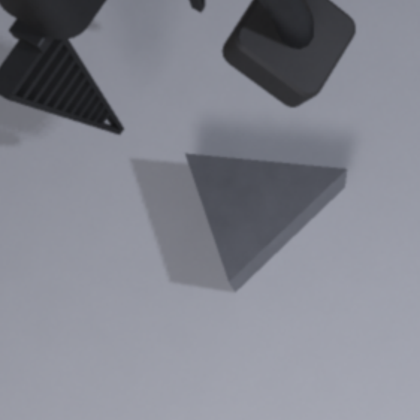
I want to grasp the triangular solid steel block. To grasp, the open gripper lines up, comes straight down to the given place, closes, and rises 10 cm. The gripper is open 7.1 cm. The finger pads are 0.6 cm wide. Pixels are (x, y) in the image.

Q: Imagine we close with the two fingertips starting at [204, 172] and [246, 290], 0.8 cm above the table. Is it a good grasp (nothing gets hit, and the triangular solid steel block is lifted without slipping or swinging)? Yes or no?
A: No
